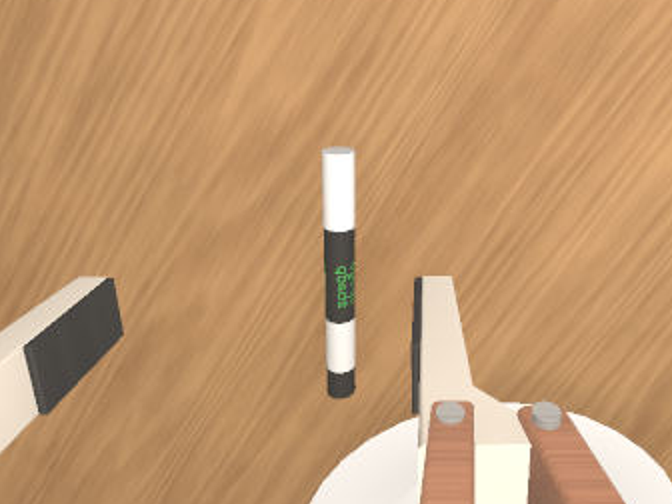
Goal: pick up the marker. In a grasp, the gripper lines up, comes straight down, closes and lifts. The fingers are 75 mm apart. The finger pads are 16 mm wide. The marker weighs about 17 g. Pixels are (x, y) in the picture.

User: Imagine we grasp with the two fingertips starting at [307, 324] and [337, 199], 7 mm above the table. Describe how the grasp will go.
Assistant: A finger hits the marker on the way in.
